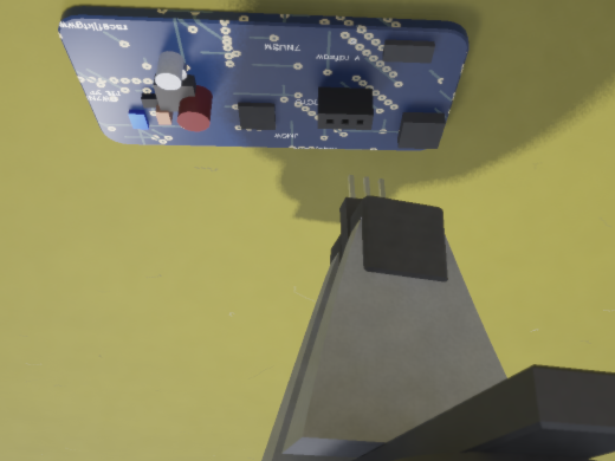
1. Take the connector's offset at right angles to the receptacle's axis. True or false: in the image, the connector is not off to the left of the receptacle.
True

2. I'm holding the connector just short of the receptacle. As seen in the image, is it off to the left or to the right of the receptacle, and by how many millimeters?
To the right, 4.3 mm

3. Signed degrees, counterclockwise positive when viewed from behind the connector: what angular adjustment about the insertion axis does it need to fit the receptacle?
+13.4
